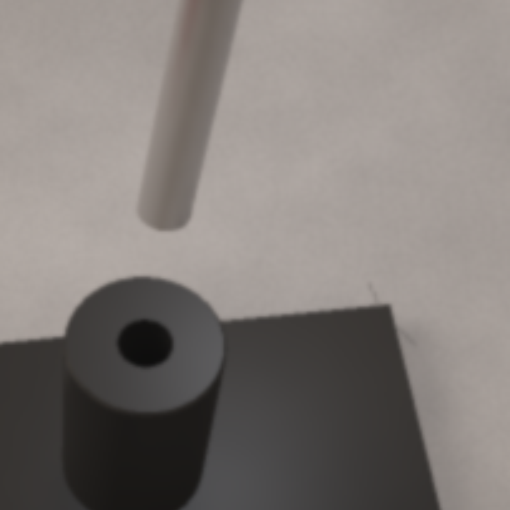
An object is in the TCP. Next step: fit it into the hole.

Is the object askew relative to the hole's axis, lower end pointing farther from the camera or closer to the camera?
Closer
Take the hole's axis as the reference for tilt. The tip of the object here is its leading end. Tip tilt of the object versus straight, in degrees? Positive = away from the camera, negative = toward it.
-10°
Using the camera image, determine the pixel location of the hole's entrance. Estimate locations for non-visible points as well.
(145,343)
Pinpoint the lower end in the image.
(162,215)
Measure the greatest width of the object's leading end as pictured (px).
44
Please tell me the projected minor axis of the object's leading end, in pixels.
31
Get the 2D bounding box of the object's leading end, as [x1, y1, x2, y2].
[140, 199, 184, 231]
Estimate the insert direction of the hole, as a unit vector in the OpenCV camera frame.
[-0.01, 0.41, 0.91]
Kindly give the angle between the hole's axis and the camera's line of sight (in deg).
32
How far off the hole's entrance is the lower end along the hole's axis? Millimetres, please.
26.9 mm
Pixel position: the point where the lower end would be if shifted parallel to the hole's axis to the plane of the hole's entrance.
(148,344)
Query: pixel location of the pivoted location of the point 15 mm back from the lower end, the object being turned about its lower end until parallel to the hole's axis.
(172,125)
